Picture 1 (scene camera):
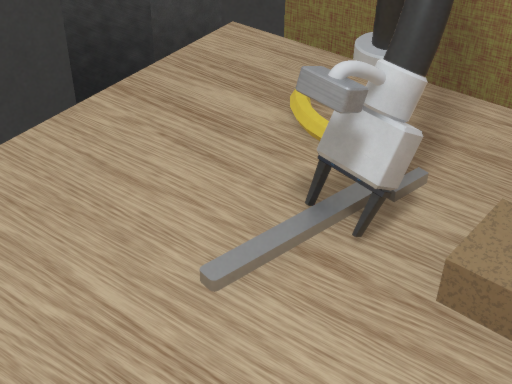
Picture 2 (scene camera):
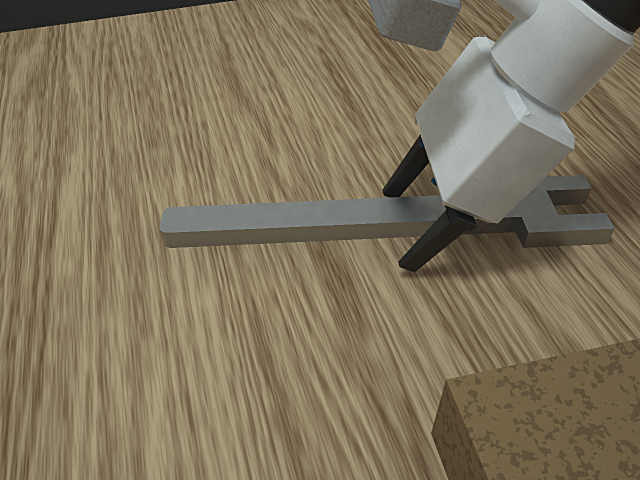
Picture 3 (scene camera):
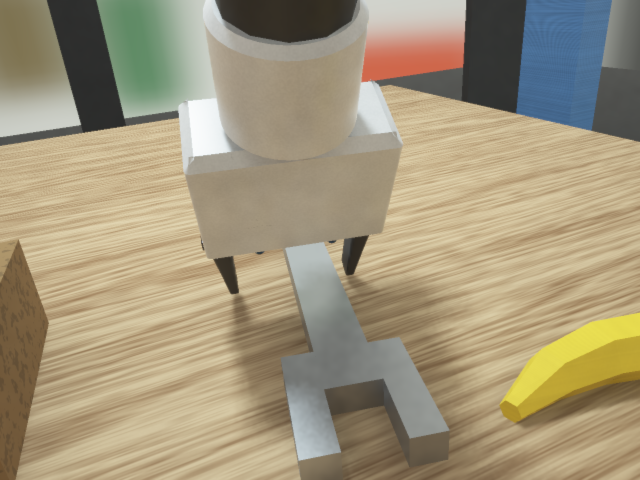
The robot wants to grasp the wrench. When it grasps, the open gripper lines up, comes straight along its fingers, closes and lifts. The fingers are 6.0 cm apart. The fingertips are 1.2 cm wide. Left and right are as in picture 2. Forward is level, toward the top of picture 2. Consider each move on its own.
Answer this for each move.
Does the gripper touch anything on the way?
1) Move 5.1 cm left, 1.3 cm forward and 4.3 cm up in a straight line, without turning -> No
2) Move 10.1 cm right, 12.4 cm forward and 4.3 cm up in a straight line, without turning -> No
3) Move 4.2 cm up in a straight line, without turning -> No
